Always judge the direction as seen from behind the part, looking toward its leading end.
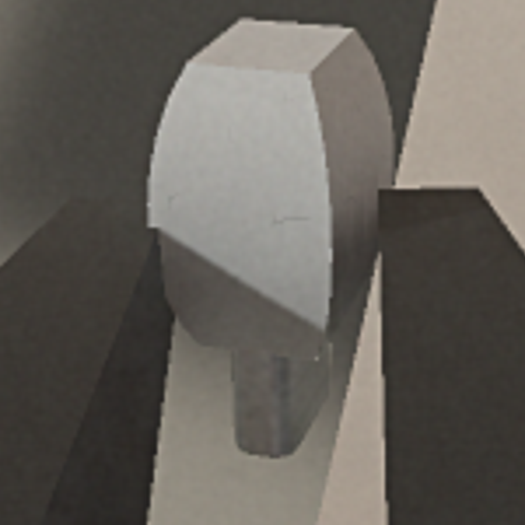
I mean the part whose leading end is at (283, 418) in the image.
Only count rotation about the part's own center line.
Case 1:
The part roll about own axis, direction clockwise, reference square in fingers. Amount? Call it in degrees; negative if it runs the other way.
17
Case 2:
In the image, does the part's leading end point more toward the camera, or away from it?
Away
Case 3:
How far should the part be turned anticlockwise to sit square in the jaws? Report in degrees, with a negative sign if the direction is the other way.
17
